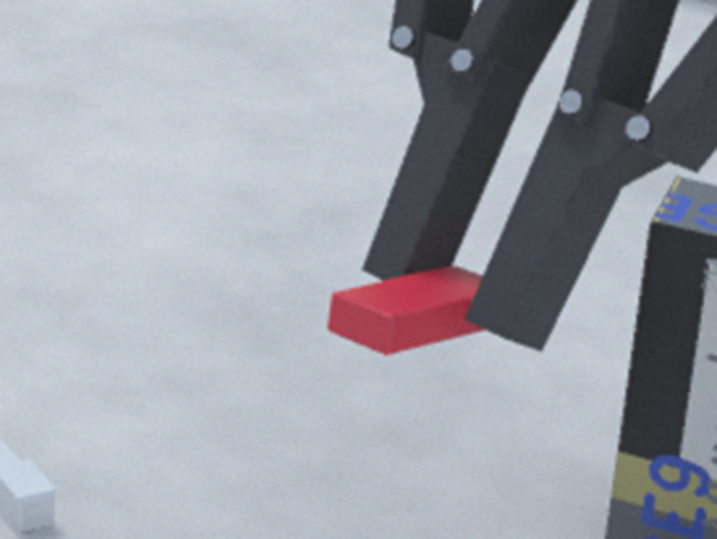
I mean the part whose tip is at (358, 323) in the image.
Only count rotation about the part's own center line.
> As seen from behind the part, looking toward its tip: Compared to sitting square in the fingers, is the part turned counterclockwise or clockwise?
Clockwise
